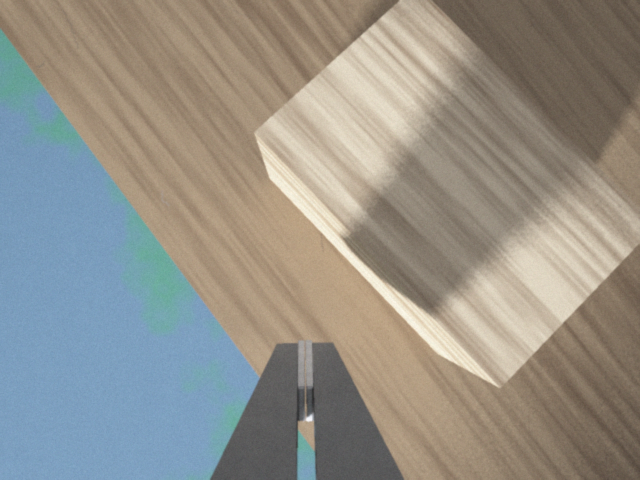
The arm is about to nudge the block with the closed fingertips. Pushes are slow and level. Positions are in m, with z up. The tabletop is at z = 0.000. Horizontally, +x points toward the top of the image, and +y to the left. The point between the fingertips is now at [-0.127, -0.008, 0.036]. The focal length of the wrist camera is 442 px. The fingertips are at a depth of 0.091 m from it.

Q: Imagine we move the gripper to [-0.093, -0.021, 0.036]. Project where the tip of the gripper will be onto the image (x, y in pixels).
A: [365, 189]

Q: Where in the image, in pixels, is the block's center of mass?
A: [428, 197]

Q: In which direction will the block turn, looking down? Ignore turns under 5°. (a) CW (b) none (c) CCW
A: a

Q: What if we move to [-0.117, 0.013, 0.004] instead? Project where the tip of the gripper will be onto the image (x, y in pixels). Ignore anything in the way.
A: [227, 298]

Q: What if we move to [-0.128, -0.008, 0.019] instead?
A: [302, 348]
